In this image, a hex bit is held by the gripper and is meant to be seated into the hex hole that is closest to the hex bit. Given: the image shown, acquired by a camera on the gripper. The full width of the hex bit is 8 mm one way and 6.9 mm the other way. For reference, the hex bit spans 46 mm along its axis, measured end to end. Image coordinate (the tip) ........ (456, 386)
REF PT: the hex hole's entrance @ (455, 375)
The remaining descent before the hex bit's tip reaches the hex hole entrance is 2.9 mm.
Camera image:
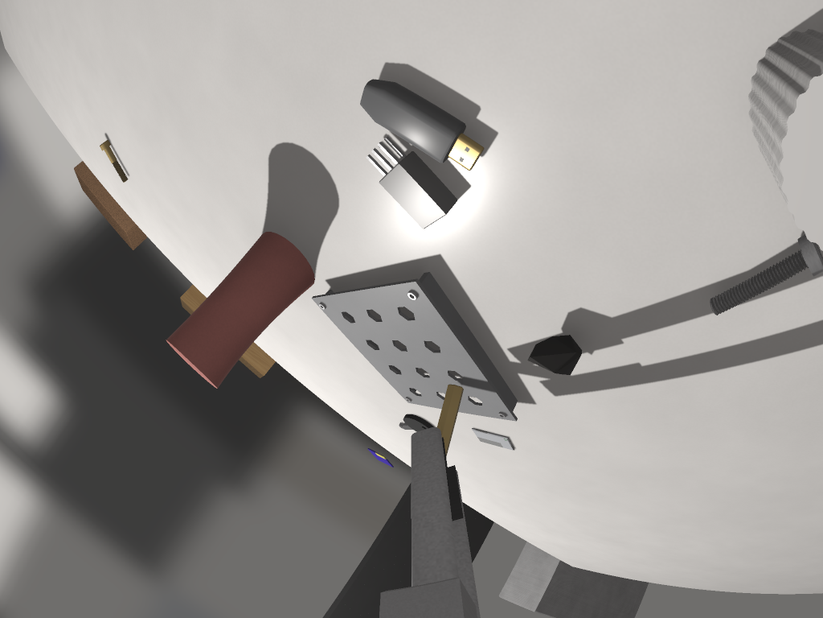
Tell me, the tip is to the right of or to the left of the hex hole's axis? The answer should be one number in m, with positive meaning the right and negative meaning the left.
0.0027
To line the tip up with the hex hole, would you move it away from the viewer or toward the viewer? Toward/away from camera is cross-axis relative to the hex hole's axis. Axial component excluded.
Toward
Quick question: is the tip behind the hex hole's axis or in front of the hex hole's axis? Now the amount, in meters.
Behind, 0.0030 m
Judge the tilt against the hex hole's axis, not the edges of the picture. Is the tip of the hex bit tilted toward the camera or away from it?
toward
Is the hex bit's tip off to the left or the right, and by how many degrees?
The left, 15°
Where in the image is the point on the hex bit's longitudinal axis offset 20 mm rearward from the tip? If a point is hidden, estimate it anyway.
(445, 428)
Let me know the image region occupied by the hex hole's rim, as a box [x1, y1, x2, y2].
[447, 370, 462, 381]
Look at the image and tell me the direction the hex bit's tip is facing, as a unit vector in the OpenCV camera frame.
[0.26, -0.91, 0.31]
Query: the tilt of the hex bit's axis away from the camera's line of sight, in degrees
82°
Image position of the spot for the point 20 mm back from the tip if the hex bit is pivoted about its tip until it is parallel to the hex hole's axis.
(435, 422)
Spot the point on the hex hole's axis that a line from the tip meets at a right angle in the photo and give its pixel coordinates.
(452, 380)
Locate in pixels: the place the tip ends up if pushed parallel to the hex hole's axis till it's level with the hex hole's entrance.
(458, 381)
